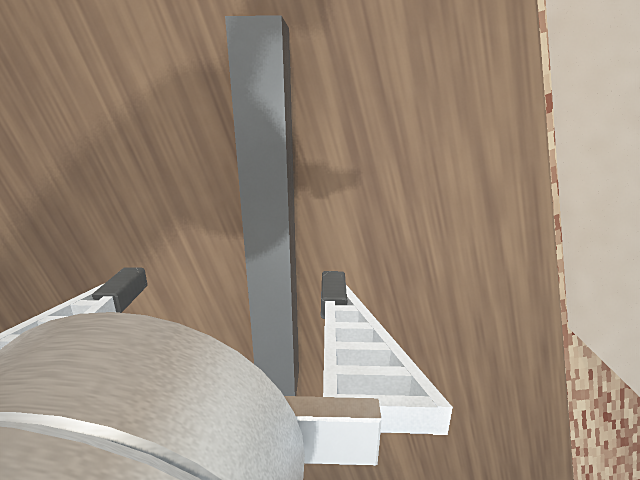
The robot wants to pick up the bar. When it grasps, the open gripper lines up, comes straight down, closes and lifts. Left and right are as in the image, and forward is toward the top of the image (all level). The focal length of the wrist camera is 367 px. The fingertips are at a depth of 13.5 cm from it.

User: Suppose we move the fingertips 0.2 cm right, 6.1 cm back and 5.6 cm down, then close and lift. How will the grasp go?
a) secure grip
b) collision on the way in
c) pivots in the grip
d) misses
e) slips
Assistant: d

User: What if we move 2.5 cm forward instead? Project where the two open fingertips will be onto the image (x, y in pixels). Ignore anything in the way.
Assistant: [134, 212] and [322, 215]

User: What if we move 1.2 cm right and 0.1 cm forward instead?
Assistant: [178, 273] and [354, 277]
